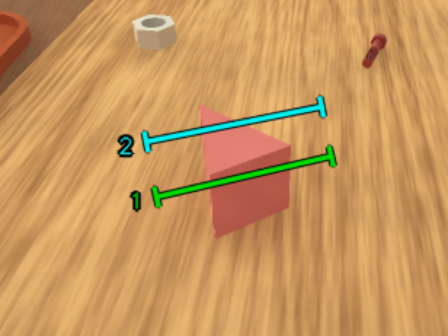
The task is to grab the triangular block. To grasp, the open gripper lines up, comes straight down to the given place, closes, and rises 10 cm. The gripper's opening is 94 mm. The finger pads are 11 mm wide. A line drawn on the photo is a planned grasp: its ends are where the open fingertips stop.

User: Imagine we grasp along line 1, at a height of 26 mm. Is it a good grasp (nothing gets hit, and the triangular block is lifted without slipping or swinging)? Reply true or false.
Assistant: true
